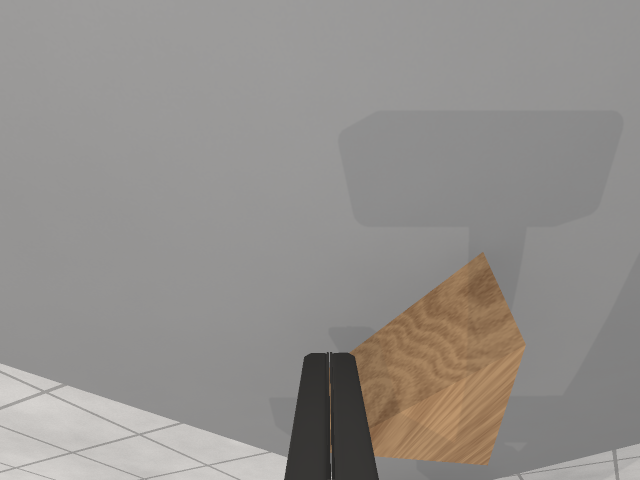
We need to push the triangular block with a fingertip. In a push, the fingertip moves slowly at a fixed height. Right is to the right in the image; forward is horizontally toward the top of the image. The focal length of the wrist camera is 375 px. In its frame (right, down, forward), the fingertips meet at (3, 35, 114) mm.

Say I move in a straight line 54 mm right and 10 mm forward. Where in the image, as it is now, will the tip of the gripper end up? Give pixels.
(520, 337)

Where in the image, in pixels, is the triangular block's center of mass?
(427, 385)

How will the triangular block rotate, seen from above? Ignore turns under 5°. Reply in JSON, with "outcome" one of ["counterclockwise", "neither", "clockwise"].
{"outcome": "clockwise"}
